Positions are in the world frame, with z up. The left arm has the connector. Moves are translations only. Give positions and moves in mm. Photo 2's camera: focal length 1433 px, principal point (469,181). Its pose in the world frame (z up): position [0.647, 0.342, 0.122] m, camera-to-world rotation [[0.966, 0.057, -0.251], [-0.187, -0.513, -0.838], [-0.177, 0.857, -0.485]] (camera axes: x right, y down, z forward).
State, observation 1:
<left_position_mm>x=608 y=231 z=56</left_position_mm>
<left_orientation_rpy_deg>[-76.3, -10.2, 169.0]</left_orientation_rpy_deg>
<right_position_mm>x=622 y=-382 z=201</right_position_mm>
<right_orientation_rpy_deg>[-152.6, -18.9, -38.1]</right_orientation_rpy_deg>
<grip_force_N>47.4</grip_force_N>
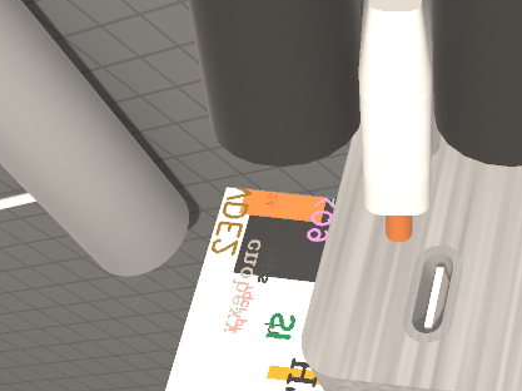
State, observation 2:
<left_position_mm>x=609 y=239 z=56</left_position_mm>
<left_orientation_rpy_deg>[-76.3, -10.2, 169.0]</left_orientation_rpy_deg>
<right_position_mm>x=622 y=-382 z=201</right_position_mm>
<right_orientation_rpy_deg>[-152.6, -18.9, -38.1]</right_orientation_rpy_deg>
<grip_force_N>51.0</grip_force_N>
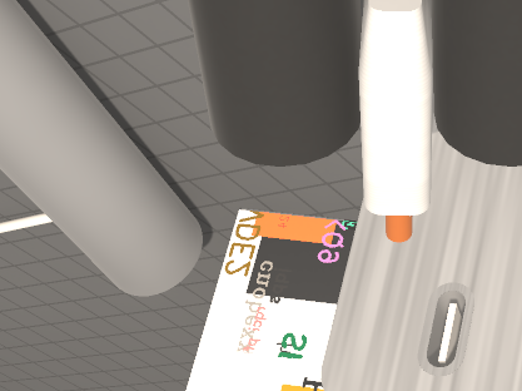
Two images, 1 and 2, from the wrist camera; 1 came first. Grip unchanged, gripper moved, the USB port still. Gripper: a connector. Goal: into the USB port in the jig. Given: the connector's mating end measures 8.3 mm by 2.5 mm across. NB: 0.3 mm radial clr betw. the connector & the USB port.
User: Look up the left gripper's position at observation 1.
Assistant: x=608 y=231 z=56
